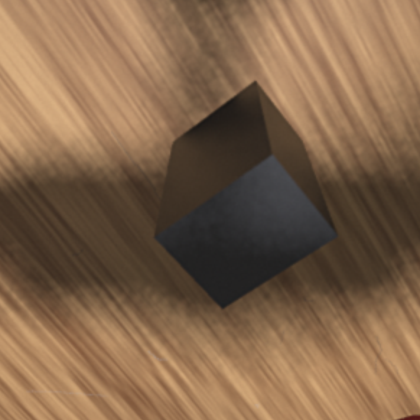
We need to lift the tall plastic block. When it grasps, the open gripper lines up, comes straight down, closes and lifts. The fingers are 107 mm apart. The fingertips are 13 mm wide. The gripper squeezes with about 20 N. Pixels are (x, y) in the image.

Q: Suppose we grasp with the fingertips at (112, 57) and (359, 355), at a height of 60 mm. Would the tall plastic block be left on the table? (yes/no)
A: no
